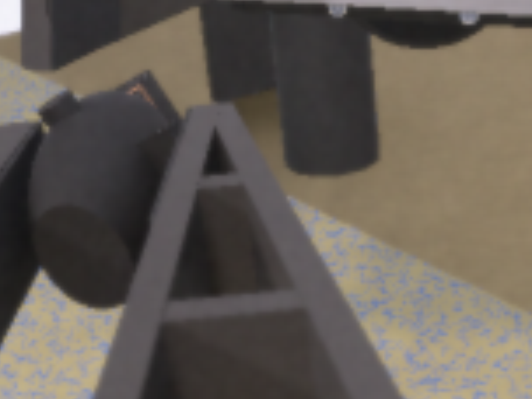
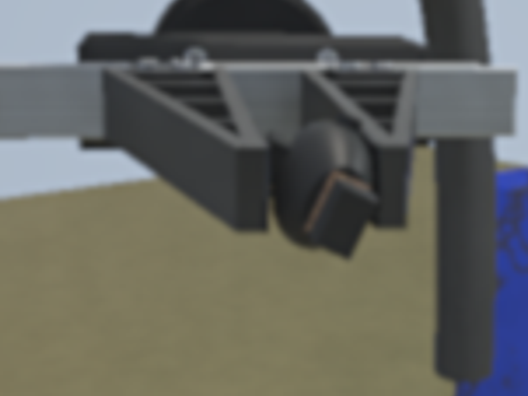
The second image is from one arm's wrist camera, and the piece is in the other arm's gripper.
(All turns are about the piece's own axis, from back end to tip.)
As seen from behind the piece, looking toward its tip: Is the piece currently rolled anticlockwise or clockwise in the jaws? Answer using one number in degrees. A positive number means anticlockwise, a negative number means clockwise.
25
